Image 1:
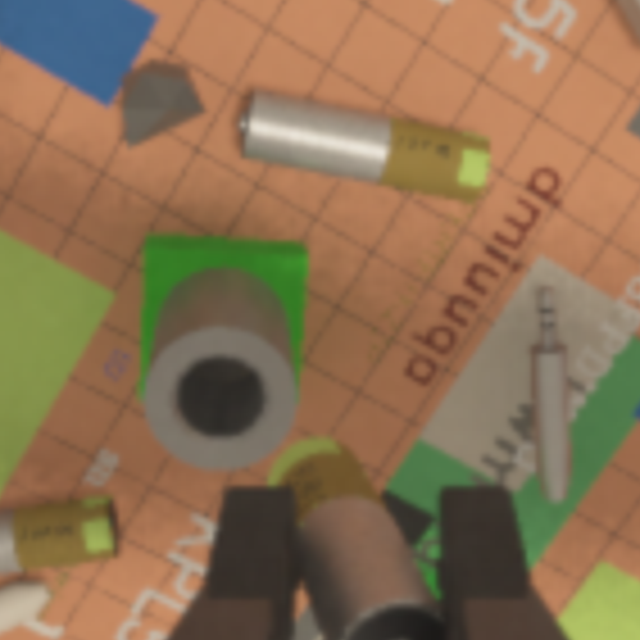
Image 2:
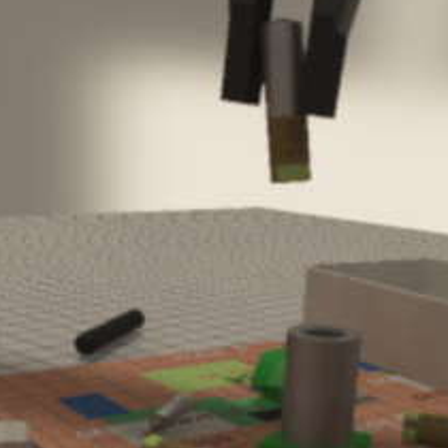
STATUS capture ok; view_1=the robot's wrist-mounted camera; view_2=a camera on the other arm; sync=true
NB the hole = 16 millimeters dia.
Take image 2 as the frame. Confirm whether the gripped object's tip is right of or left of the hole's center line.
Left

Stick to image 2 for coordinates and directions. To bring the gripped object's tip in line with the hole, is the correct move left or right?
Right

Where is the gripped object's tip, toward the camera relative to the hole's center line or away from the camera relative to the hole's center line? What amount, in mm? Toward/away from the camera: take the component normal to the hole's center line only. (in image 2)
2 mm toward

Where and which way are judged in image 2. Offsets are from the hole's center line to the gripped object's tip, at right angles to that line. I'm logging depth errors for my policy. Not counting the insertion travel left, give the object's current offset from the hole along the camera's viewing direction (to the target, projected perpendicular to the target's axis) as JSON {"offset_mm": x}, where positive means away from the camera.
{"offset_mm": -2}

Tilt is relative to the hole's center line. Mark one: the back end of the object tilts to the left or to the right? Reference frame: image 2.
left

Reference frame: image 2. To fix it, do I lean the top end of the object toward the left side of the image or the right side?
Right side

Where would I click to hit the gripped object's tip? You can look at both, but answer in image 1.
(315, 482)

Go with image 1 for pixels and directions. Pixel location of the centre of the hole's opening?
(220, 400)

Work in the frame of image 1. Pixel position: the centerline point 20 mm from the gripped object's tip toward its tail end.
(343, 542)

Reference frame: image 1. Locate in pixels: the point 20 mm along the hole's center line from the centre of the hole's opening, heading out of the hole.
(219, 442)

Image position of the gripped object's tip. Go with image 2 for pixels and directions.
(290, 182)

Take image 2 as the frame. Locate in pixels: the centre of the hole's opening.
(324, 332)

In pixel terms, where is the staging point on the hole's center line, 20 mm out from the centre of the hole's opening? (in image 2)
(328, 277)

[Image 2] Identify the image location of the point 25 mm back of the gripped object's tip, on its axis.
(286, 105)

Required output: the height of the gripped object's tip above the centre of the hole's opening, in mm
52

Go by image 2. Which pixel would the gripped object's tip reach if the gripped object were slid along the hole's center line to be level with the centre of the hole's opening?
(281, 330)

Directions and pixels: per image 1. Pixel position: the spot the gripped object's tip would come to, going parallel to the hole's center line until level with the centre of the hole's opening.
(299, 365)

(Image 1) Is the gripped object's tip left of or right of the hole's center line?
Right
